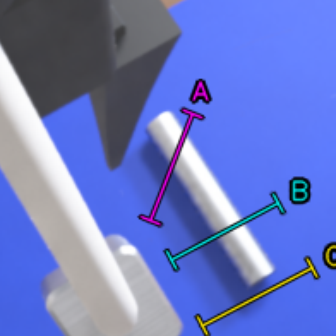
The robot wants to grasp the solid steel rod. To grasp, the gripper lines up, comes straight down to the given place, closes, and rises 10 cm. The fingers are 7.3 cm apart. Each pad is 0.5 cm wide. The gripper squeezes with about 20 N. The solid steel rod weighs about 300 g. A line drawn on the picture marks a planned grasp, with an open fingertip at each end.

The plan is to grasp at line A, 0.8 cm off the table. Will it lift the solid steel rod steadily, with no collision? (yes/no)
no
